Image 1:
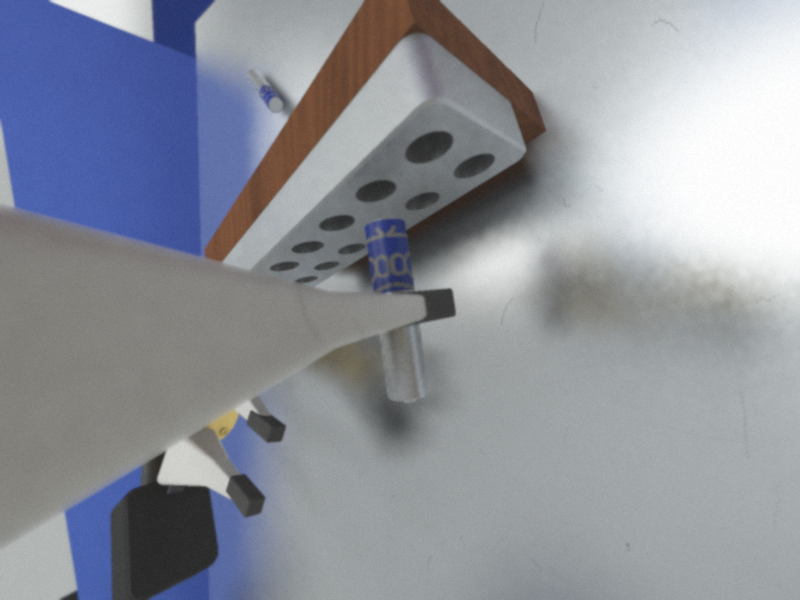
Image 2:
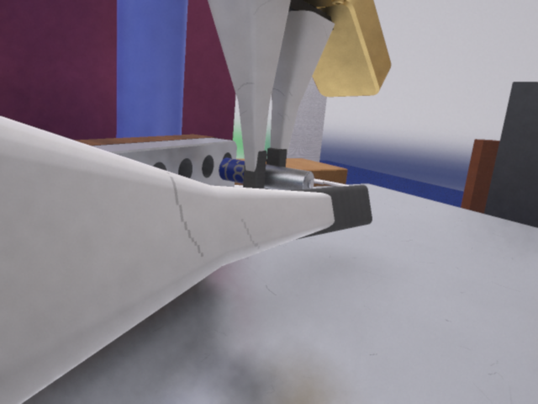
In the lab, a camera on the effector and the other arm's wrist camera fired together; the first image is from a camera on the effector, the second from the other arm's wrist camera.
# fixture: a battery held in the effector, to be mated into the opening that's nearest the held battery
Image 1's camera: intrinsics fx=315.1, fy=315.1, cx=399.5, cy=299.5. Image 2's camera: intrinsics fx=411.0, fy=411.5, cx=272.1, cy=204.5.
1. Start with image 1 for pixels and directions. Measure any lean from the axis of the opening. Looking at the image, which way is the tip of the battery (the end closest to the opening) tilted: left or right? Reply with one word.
right
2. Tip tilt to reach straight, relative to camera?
6° away from the camera.
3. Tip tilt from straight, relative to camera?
6° toward the camera.
